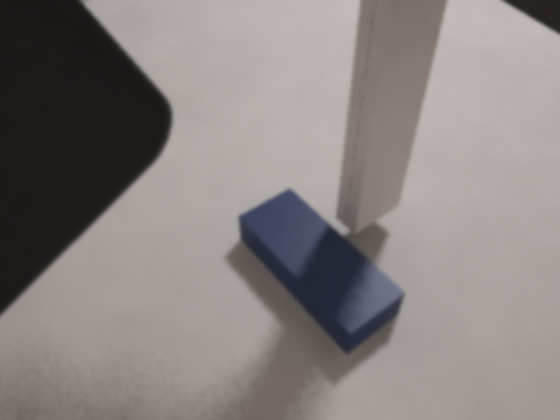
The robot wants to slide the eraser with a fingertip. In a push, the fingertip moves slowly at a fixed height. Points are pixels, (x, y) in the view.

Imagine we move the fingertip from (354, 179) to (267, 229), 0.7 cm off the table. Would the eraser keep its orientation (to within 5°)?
No
